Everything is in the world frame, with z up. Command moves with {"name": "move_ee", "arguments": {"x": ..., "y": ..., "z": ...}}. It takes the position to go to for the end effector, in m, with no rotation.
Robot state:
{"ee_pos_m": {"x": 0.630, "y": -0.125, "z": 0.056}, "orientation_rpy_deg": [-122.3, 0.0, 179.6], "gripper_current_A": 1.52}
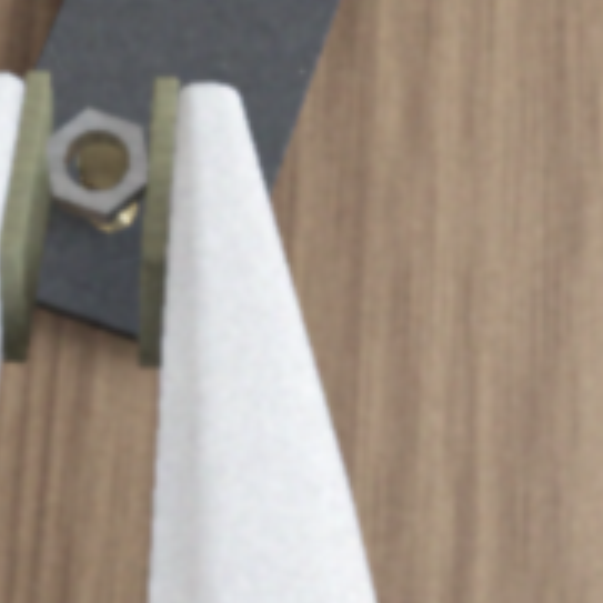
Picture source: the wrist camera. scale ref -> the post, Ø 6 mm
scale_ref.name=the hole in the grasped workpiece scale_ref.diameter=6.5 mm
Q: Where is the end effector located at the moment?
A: {"x": 0.630, "y": -0.125, "z": 0.056}
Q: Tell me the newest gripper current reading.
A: 1.52 A
